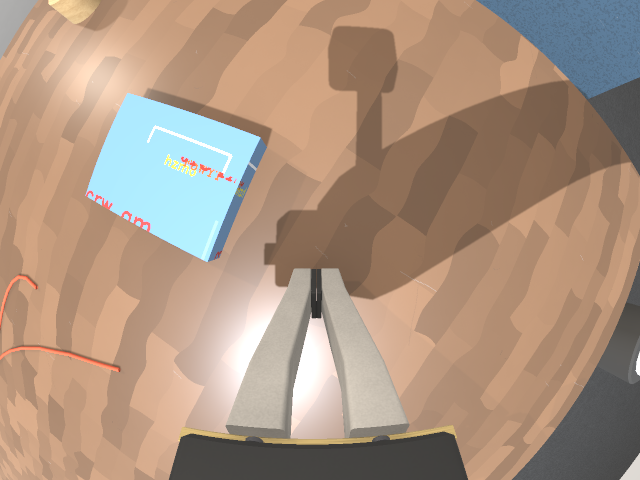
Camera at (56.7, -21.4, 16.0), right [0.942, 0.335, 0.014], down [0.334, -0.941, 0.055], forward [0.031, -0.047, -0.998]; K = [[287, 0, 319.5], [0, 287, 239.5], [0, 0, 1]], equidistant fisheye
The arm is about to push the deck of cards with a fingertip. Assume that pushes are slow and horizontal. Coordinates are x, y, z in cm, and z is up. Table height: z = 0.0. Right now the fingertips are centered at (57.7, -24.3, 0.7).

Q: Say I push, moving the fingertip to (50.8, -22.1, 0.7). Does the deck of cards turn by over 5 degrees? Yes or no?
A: No
